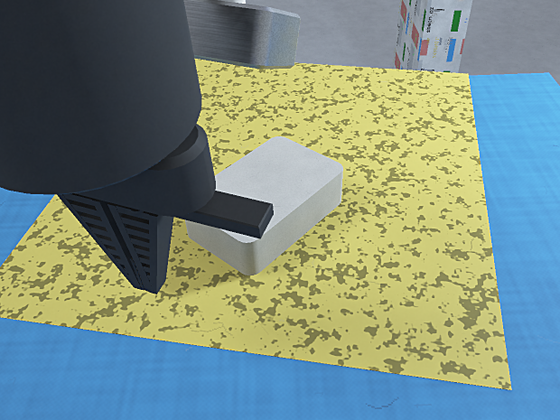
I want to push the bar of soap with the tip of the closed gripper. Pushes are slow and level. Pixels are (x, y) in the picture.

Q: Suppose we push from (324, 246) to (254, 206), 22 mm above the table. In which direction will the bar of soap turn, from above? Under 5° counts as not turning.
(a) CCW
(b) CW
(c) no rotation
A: b
